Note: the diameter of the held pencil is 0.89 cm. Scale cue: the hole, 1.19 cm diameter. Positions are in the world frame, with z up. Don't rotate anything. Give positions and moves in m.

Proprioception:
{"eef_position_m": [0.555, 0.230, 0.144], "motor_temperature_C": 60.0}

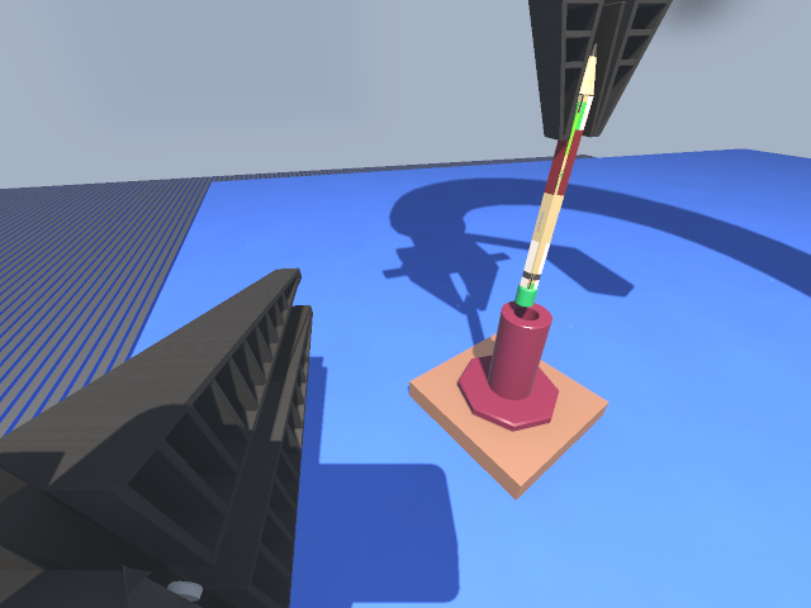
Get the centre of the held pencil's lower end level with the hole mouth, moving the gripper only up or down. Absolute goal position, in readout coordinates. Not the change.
[0.555, 0.230, 0.139]
